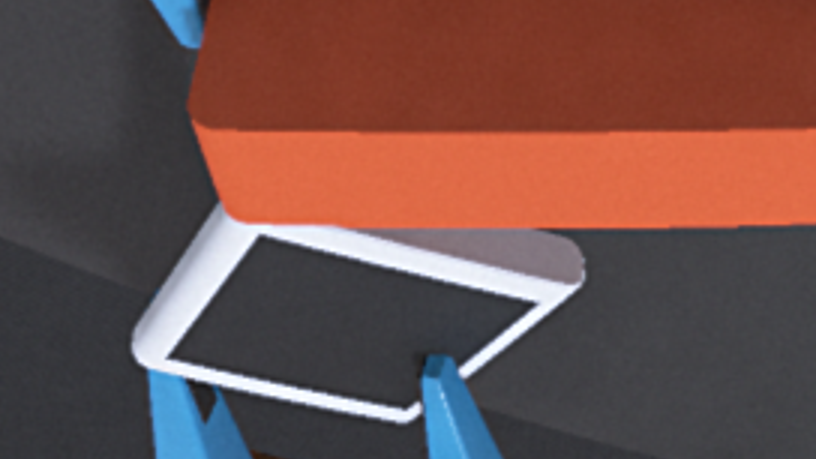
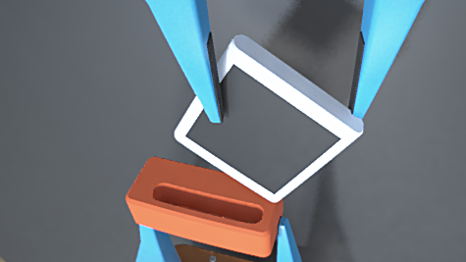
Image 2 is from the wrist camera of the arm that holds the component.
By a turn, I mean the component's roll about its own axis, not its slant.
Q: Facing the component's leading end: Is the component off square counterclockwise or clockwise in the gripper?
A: counterclockwise
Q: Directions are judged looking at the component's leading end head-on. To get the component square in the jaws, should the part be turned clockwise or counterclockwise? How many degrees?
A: clockwise, 19 degrees
